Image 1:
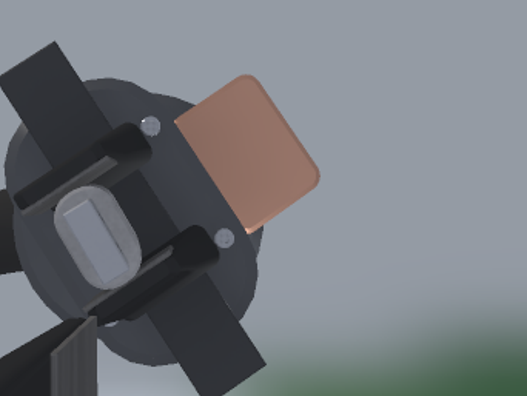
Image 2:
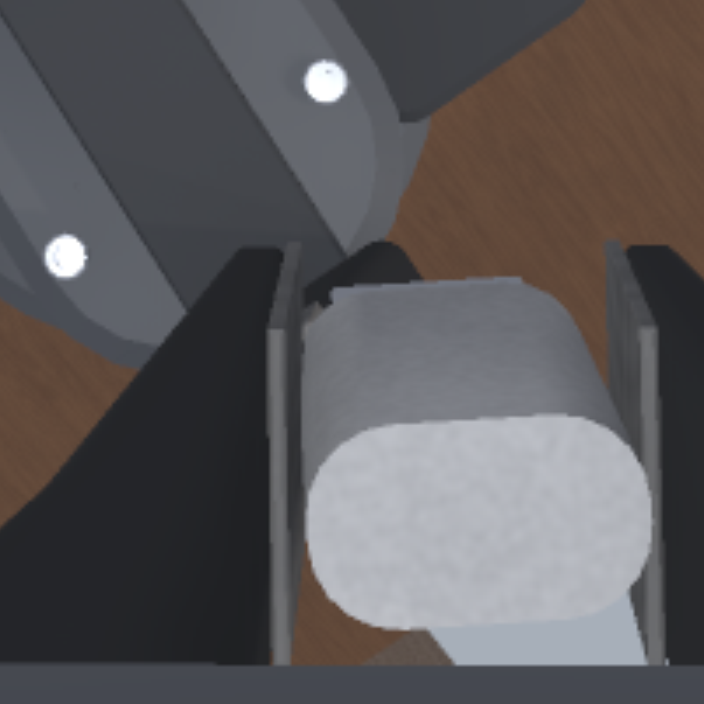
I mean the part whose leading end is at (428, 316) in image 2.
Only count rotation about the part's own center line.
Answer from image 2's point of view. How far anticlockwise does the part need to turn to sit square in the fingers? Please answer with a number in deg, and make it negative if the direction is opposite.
-3
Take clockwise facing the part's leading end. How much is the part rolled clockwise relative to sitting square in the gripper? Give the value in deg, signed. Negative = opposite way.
3
